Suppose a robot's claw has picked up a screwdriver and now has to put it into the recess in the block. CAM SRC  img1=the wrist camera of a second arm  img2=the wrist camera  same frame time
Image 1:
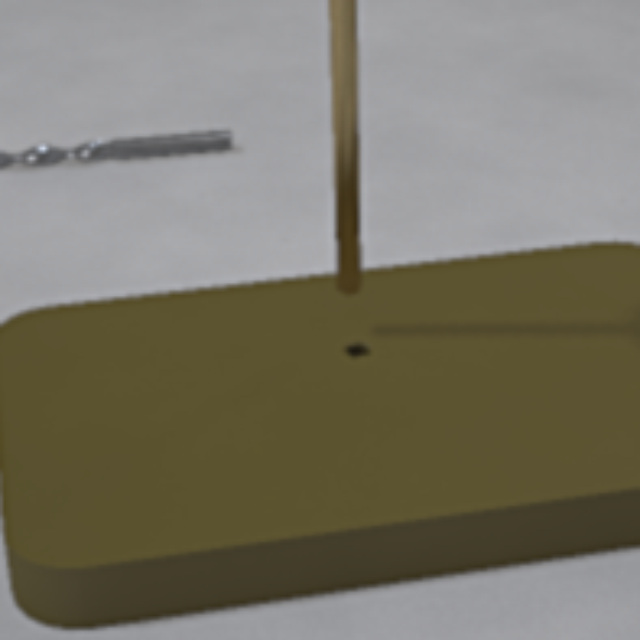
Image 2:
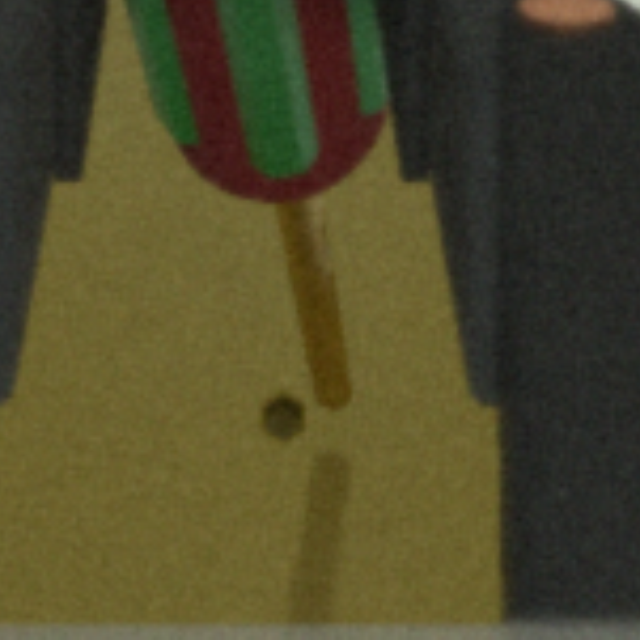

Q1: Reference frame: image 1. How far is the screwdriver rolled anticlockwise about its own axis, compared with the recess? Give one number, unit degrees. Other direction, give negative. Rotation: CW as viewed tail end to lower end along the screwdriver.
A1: -2
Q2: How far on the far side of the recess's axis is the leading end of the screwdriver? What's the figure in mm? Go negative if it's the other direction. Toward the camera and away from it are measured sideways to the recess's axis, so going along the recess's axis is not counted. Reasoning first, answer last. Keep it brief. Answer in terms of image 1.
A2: Image 1: lower end at (349, 289), recess at (357, 348)
Image 2: lower end at (333, 392), recess at (283, 417)
Let g be the gap along the axis, d the offset away from image 1's camera, and s the offset to the right in image 1
s ≈ -1.2 mm
In image 1 it looks 8.6 mm out along the axis: 0.86 g + 0.51 d = 8.6
In image 2 it looks 4.7 mm across the axis (right is positive): 0.99 d - 0.13 s = 4.7
Solving: g = 7.3 mm, d = 4.6 mm
Answer: 4.6
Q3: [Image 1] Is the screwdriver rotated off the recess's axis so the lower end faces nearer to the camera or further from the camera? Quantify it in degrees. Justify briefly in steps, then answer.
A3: If it were straight, the screwdriver would be seen about 61° from end-on
It's seen about 56° from end-on
Its tail end leans 61 - 56 = 5° nearer to the camera, so its lower end points further from the camera
Answer: Further, 5°
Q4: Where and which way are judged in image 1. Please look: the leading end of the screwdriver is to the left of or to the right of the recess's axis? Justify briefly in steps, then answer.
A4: Lower end at (349, 289), recess at (357, 348)
Gap along the axis ≈ 7.4 mm
Pushed straight in, it lands at (349, 333)
Its miss has a component of 8.0 px to the left
Scale that way ≈ 6.81 px/mm
Offset = 8.0 / 6.81 = 1.2 mm
Answer: Left
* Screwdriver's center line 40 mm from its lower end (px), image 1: (343, 35)
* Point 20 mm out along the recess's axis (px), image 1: (357, 225)
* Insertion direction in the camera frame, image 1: [0.02, 0.86, 0.51]
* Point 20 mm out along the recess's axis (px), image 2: (285, 354)
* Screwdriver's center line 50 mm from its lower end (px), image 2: (295, 188)
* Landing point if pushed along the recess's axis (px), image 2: (331, 414)
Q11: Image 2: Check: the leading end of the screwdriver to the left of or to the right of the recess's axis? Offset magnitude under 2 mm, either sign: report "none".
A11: Right
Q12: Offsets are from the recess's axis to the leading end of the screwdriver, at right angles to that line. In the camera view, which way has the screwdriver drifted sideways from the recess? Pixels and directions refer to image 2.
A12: To the right
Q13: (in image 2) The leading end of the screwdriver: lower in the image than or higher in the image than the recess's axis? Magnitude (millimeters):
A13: Higher, 0.3 mm
